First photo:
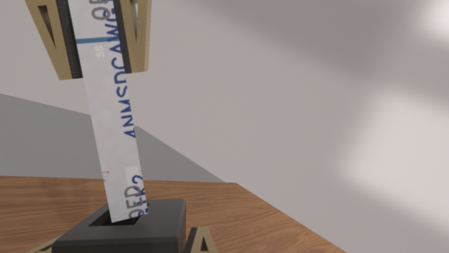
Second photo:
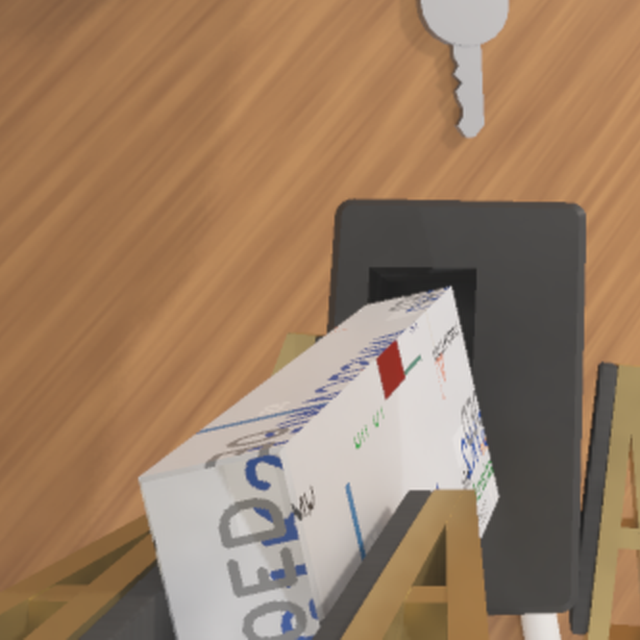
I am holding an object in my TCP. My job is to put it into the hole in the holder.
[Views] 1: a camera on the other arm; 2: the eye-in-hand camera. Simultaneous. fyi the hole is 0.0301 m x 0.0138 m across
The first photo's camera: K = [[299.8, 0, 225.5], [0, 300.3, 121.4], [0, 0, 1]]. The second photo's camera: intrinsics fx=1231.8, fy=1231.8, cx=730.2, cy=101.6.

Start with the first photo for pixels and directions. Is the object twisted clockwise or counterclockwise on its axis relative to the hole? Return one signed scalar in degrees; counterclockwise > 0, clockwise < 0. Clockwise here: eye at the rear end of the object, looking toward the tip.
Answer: 13

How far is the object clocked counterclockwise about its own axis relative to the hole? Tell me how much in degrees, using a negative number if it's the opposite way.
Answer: 13

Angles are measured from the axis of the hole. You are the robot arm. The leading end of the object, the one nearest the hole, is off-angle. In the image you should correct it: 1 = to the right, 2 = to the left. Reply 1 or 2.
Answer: 2

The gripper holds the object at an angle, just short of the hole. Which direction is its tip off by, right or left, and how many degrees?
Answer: Right, 10 degrees

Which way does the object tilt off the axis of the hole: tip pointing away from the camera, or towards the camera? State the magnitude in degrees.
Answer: 13° away

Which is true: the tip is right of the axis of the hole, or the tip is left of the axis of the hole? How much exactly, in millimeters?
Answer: 2 mm right

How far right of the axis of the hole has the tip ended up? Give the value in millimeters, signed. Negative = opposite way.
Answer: 2

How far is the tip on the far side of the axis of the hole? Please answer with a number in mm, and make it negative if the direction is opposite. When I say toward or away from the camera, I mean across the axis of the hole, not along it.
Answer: -2

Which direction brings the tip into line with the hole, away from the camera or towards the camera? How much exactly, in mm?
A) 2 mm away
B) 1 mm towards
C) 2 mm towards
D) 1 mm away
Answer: A

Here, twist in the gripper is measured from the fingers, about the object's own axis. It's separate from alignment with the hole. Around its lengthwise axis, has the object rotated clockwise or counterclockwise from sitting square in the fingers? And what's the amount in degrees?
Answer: 13° counterclockwise
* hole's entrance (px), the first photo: (123, 213)
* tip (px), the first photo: (129, 200)
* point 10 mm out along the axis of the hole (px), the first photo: (123, 184)
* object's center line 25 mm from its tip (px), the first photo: (116, 130)
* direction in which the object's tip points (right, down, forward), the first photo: [0.10, 0.97, 0.22]
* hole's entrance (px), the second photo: (417, 385)
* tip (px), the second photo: (433, 400)
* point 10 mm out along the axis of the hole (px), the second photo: (410, 384)
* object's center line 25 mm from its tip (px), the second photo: (384, 466)
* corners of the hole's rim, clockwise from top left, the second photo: (369, 266), (477, 268), (467, 506), (354, 509)
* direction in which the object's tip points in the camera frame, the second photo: [-0.04, -0.03, 1.00]
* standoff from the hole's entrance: 5 mm
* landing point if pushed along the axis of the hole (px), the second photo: (436, 400)
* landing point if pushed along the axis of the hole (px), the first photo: (128, 214)
